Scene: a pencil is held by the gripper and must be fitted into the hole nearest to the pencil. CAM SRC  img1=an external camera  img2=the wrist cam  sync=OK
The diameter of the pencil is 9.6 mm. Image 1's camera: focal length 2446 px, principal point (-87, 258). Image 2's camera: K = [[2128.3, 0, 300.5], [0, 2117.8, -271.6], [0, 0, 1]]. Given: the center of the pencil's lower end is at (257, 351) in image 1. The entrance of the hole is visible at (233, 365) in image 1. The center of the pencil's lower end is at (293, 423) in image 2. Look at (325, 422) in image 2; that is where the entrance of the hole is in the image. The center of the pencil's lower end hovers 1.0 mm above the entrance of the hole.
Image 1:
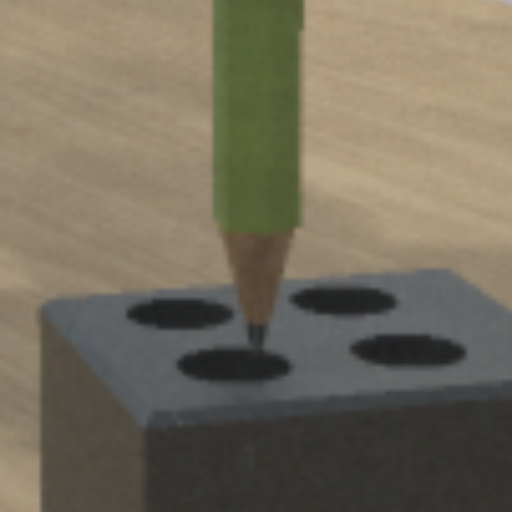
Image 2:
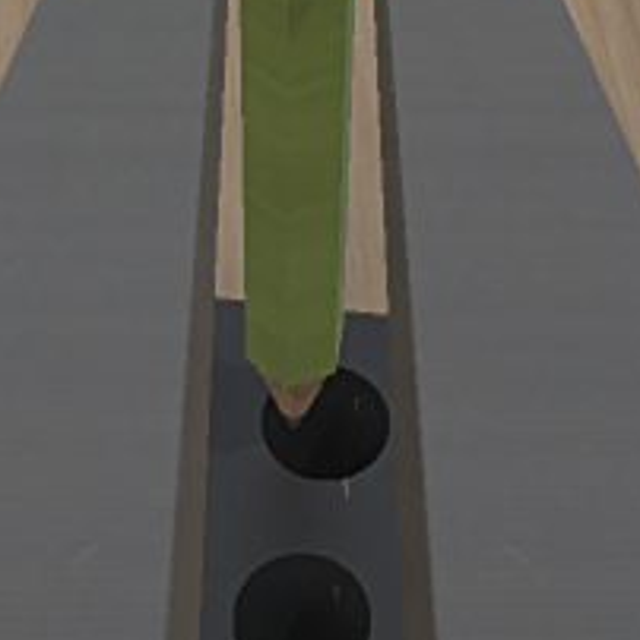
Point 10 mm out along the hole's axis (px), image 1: (234, 276)
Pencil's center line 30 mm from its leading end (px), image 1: (257, 79)
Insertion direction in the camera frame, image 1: [0.02, 0.96, 0.27]
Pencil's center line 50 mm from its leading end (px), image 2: (297, 102)
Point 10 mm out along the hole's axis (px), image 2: (326, 365)
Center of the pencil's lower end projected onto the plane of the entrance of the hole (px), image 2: (294, 428)
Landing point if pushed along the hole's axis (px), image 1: (256, 360)
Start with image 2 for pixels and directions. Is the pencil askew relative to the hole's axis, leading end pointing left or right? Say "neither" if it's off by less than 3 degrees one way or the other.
neither
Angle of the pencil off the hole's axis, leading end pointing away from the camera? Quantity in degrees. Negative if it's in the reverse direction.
1
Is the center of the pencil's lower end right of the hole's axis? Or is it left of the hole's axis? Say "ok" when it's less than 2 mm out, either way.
Left
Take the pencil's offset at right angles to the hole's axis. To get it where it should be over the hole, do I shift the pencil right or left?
right
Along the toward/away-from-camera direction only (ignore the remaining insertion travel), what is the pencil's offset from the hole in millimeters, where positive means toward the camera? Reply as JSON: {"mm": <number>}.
{"mm": 0.8}
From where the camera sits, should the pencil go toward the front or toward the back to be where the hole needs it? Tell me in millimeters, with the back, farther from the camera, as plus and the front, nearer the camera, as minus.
+0.8 mm
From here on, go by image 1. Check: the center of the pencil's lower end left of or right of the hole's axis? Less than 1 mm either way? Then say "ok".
Right
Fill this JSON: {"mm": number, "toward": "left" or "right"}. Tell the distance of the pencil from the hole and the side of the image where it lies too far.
{"mm": 2.5, "toward": "right"}
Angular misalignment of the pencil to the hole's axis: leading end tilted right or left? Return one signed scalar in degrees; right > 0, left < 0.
1
